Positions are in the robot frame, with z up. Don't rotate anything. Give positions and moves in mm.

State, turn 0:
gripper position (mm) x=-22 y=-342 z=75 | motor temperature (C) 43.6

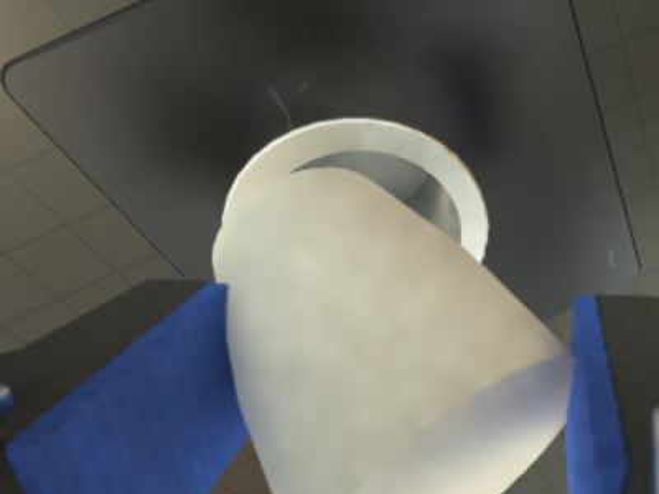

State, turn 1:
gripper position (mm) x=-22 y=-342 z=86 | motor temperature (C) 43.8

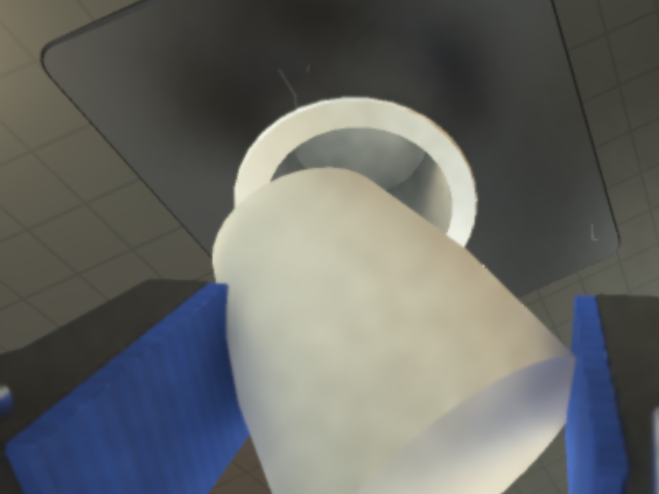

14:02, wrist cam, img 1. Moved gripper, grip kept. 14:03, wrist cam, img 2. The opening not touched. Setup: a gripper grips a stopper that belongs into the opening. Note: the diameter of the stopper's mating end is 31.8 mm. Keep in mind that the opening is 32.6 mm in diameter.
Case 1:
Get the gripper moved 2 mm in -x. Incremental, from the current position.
x=-2 y=0 z=0
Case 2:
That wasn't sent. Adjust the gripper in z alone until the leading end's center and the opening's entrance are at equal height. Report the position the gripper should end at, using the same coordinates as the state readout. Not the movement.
x=-22 y=-342 z=66
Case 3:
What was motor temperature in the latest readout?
43.8 C
